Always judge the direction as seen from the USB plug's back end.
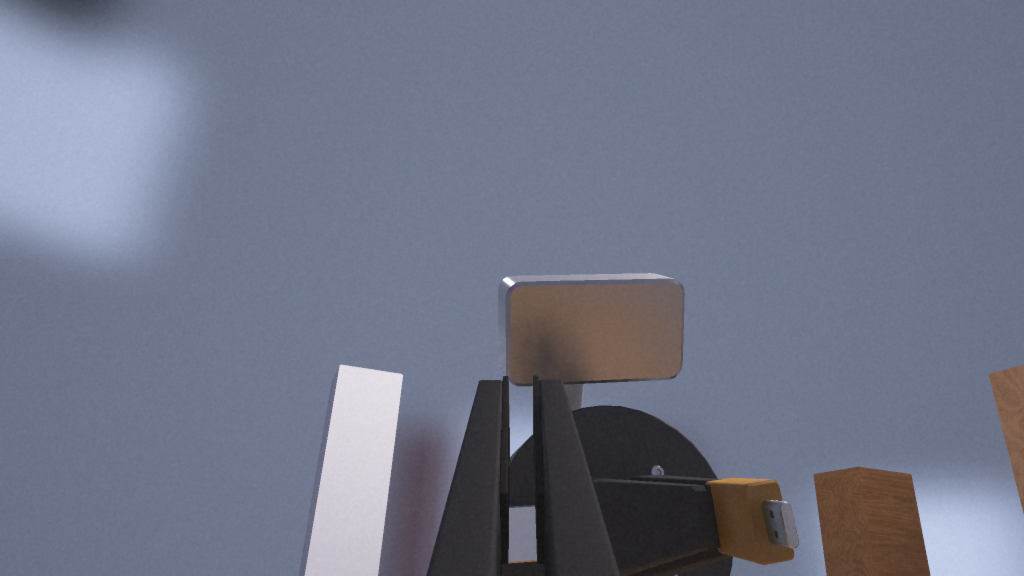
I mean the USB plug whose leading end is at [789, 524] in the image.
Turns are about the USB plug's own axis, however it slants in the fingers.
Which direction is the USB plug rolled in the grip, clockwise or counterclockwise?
clockwise
